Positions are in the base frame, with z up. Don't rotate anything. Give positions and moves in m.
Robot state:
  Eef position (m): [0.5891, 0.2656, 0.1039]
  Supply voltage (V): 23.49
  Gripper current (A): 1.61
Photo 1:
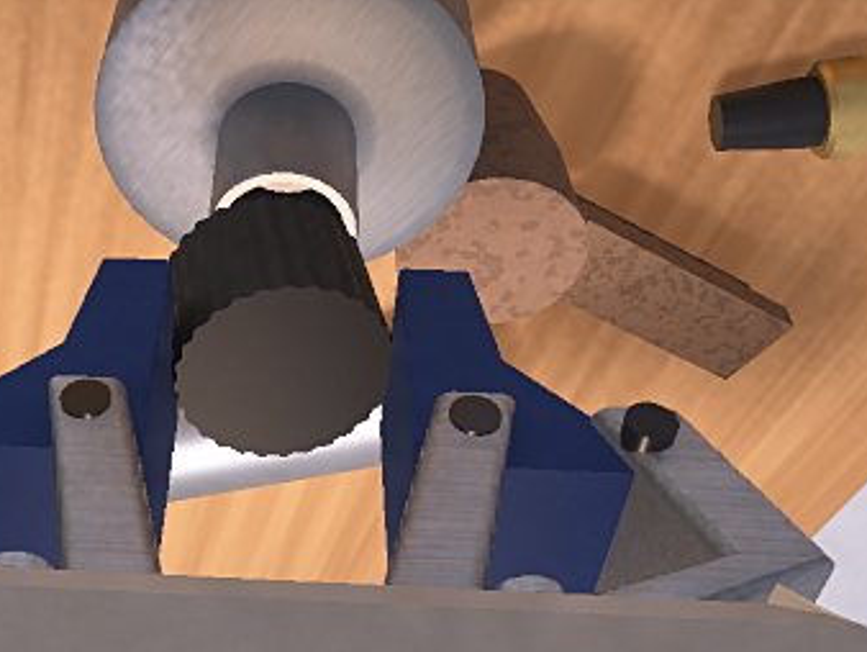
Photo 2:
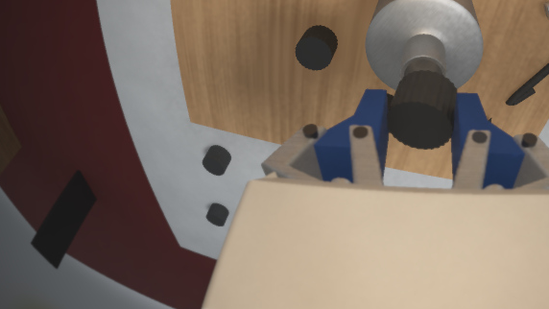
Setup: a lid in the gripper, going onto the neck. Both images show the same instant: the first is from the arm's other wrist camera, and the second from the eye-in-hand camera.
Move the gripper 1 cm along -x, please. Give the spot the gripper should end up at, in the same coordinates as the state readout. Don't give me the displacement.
[0.5791, 0.2656, 0.1039]
